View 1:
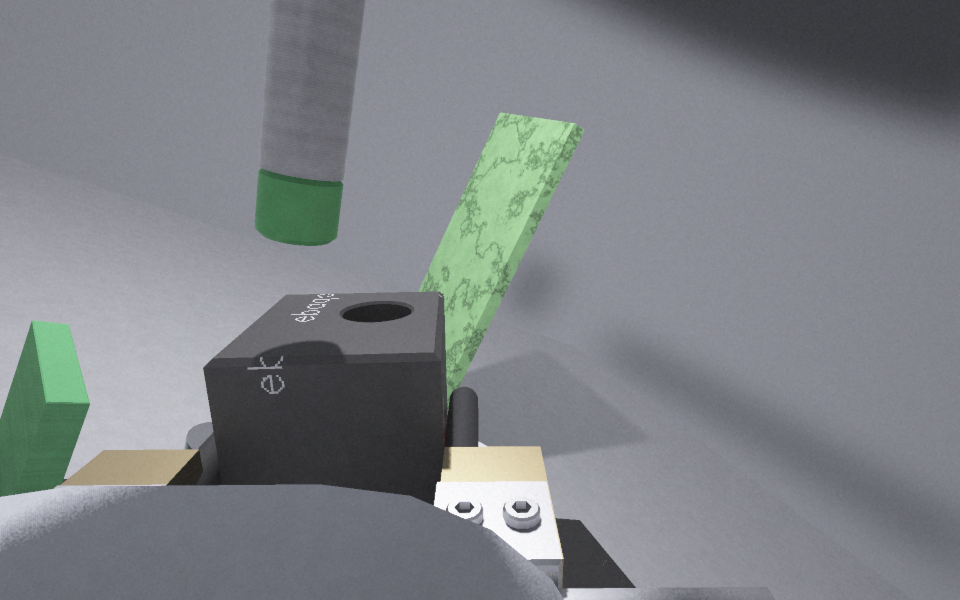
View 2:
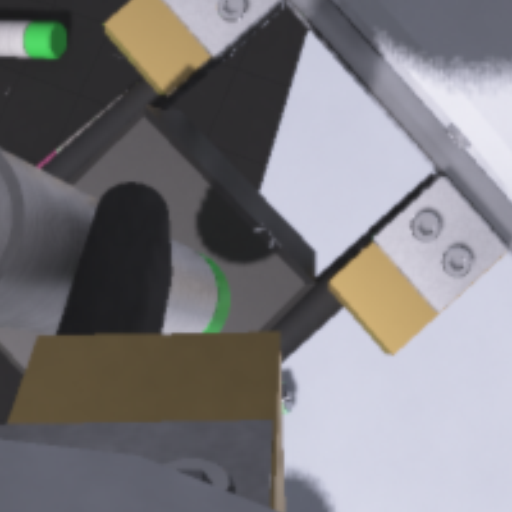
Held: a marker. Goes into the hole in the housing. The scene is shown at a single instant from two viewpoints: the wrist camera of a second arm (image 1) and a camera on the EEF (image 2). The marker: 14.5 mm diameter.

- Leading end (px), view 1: (296, 236)
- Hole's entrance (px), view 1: (377, 310)
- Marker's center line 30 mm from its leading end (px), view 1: (312, 63)
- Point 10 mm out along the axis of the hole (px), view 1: (374, 266)
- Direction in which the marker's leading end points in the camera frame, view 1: [-0.20, 0.93, 0.31]
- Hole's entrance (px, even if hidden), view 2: (85, 287)
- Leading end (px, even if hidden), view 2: (183, 300)
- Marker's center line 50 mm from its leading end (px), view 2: (94, 272)
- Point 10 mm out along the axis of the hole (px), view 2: (74, 295)
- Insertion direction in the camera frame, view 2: [0.00, 0.09, 1.00]
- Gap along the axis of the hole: 18.7 mm
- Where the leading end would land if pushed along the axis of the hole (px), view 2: (194, 285)
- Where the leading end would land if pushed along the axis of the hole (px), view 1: (306, 331)

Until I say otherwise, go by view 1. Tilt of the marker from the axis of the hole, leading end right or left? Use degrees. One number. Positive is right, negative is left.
-11

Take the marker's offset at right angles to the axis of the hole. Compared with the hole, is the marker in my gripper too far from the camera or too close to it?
It's too close to the camera.

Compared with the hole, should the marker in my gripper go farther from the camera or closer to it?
It should go farther from the camera.

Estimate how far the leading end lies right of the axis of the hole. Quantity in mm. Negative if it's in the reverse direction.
-14.5

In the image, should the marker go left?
No

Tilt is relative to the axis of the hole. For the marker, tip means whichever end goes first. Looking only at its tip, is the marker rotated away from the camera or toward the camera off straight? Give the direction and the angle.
Away from the camera, 6°

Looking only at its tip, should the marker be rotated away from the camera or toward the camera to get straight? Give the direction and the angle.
Toward the camera, 6°
